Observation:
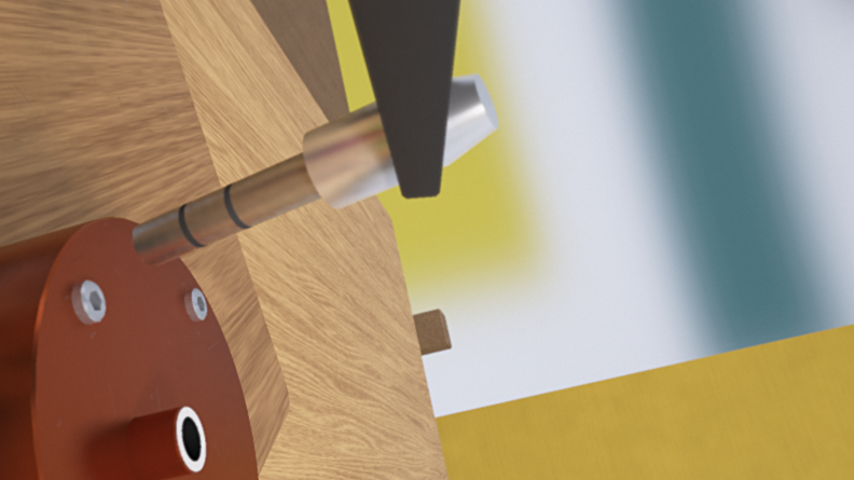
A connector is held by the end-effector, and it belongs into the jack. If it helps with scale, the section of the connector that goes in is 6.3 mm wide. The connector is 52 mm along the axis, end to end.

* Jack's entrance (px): (191, 438)
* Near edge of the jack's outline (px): (182, 443)
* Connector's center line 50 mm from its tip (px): (470, 108)
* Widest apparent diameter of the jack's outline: 46 px
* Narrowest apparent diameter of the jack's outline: 19 px
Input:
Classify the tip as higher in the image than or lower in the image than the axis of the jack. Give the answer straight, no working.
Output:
Higher
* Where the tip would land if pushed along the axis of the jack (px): (121, 253)
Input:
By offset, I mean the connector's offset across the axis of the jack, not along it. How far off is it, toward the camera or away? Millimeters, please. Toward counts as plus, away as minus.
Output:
+8.0 mm
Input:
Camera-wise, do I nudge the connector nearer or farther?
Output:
farther
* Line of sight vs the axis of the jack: 66 degrees
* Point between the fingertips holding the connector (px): (418, 156)
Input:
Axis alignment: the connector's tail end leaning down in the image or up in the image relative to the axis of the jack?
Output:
Up
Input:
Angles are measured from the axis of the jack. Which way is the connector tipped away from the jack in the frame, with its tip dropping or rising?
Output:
dropping
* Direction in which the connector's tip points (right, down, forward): [-0.87, 0.32, 0.39]
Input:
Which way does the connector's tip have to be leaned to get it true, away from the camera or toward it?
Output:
Toward
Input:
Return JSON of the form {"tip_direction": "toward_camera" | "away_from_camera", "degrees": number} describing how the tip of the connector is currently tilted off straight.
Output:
{"tip_direction": "away_from_camera", "degrees": 13}
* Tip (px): (142, 247)
